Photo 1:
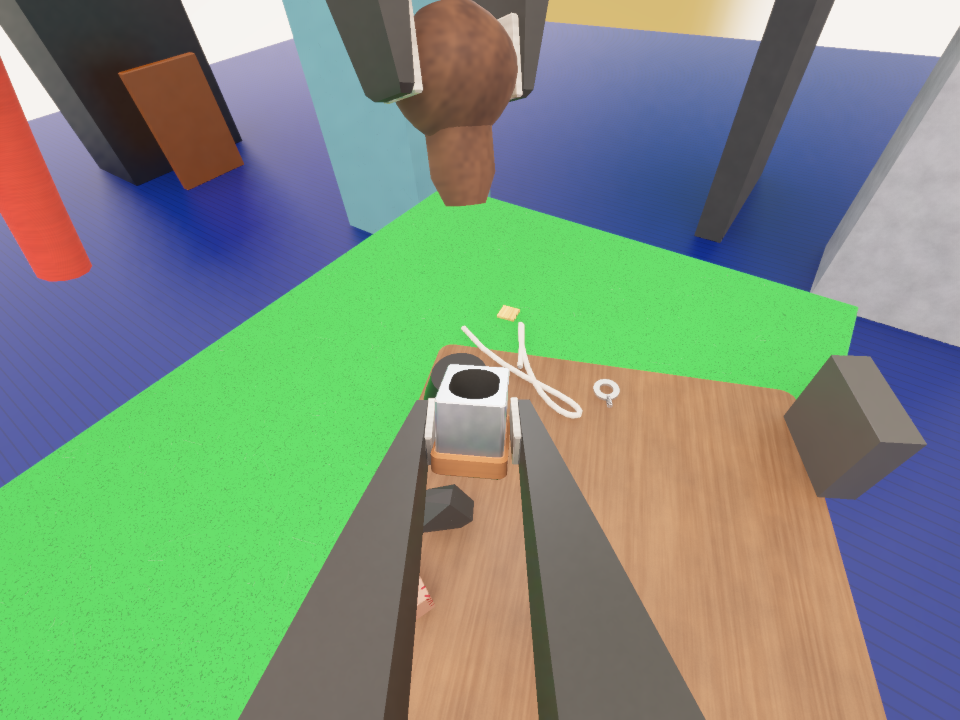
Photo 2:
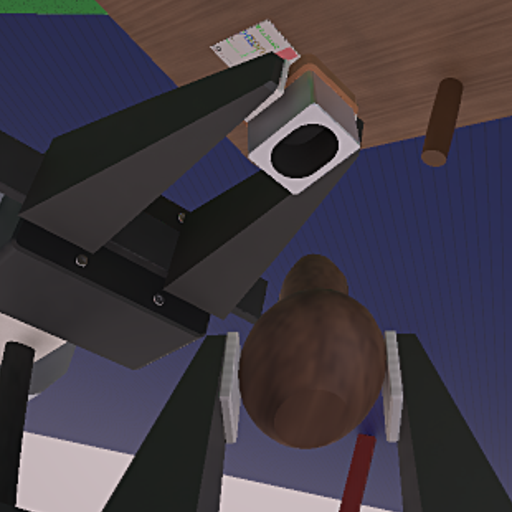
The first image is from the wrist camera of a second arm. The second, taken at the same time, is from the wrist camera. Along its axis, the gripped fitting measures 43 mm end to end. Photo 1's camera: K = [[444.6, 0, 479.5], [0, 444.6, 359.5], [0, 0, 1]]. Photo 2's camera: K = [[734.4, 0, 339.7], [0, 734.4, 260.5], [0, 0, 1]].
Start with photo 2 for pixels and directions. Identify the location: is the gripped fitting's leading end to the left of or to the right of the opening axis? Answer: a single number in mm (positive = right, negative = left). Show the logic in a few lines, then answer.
Tip at (312, 275), opening at (304, 152)
Gap along the axis ≈ 54.1 mm
Pushed straight in, it lands at (299, 141)
Its miss has a component of 4.2 px left
Scale that way ≈ 3.41 px/mm
Offset = 4.2 / 3.41 = 1.2 mm
Answer: -1.2
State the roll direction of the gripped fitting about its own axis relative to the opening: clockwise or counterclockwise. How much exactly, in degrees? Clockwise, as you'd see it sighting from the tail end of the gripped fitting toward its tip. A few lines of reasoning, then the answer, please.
Across its tip, its midline runs from (293, 271) to (331, 278)
Matched to the opening, that would run from (298, 263) to (325, 286)
So it's rolled about 34° counterclockwise
Answer: Counterclockwise, 34 deg
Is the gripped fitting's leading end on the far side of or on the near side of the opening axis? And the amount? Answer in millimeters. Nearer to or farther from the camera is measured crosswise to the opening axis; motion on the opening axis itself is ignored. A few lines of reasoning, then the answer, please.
Photo 2: tip at (312, 275), opening at (304, 152)
Photo 1: tip at (465, 204), opening at (474, 383)
Let g be the gap along the axis, d the offset away from photo 2's camera, and s the offset to the right in photo 2
s ≈ -1.2 mm
In photo 2 it looks 29.2 mm out along the axis: 0.6 g + 0.8 d = 29.2
In photo 1 it looks 49.2 mm out along the axis: 0.89 g - 0.31 d + 0.33 s = 49.2
Solving: g = 54.3 mm, d = -4.2 mm
Answer: Near side, 4.2 mm
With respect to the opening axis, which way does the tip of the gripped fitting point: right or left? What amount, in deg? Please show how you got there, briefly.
Tip at (312, 275)
30 mm back along its center line: (311, 368)
If it were straight, that would be at (322, 377)
The difference has a component of 9.8 px left
At about 4.77 px/mm, that's 9.8 / 4.77 = 2.1 mm
Its tail end leans asin(2.1 / 30) = 4° that way, so its tip points right
Answer: Right, 4 deg
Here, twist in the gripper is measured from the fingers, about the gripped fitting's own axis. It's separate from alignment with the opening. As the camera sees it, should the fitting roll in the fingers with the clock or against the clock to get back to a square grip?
against the clock
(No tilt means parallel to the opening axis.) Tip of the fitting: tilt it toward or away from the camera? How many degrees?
Toward, 6°
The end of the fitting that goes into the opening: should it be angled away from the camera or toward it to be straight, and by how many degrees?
Toward the camera, 6°
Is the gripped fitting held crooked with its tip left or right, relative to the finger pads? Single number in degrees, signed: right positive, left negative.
0
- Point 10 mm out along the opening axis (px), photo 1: (475, 354)
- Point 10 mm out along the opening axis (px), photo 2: (306, 173)
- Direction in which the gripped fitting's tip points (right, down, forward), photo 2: [-0.02, -0.63, 0.77]
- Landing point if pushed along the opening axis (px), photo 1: (463, 380)
